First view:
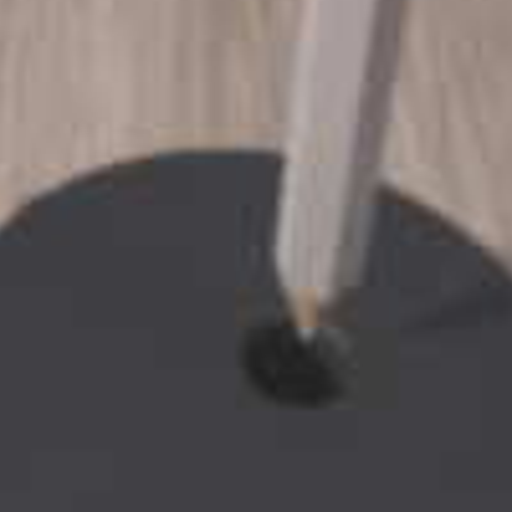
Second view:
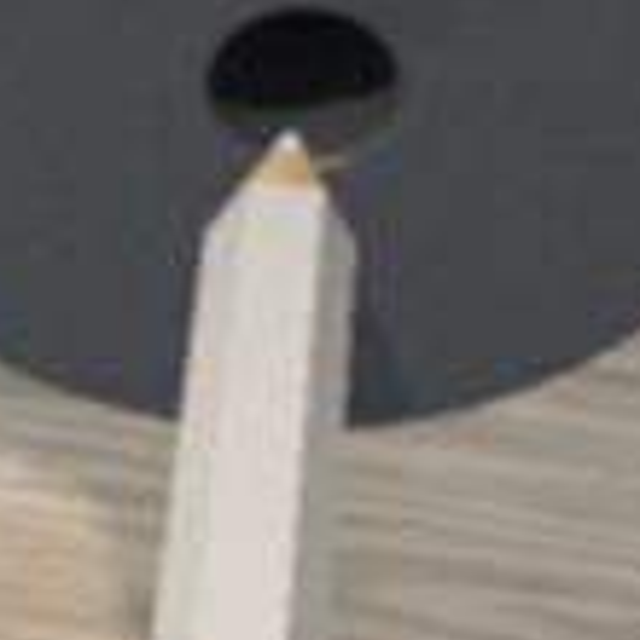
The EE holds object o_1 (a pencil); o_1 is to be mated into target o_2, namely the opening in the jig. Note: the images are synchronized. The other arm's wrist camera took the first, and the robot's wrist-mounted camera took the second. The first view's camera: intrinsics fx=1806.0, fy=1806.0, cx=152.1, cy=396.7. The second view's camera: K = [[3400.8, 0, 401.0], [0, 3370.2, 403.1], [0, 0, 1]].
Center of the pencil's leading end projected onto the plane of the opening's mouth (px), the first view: x=300, y=366
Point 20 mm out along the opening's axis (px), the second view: x=299, y=285
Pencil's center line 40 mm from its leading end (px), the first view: x=347, y=63
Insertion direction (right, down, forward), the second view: [-0.01, -0.66, 0.75]
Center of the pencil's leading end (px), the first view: x=308, y=334
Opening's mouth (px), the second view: x=304, y=89
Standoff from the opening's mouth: 5.4 mm
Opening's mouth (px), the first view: x=297, y=361
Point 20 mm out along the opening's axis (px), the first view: x=329, y=236

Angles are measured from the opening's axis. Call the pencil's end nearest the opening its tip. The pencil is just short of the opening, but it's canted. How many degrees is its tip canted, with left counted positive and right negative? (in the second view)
-2°

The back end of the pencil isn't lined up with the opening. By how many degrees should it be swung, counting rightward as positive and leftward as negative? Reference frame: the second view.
+2°

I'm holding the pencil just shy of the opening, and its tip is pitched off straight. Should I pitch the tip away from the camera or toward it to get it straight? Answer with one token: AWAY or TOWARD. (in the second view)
TOWARD

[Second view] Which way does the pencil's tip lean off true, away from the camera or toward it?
Away
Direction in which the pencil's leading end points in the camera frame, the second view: [0.03, -0.59, 0.81]
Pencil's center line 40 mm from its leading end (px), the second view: x=251, y=530
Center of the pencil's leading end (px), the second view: x=290, y=140
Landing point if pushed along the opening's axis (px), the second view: x=292, y=90

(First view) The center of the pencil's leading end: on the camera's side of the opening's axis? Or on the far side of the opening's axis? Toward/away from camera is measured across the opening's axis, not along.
Camera's side

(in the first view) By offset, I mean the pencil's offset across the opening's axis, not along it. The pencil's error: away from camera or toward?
Toward the camera.
